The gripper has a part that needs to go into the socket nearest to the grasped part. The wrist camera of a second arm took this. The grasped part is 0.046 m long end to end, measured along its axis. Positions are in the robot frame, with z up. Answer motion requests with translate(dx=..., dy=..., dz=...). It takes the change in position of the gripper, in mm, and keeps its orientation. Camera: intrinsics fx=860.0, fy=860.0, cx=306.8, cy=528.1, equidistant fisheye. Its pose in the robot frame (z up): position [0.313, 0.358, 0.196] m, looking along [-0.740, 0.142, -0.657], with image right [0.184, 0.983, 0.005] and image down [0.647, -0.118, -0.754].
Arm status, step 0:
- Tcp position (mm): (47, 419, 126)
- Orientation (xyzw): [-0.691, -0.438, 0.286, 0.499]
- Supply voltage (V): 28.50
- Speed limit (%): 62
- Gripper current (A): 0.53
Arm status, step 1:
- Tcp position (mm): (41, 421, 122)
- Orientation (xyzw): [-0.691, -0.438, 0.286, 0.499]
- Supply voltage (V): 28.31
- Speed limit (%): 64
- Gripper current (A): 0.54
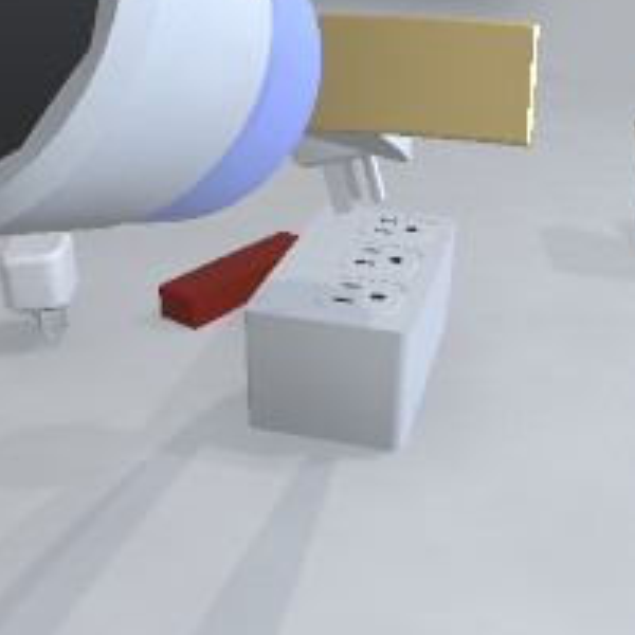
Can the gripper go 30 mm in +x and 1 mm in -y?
translate(dx=30, dy=-1, dz=0)
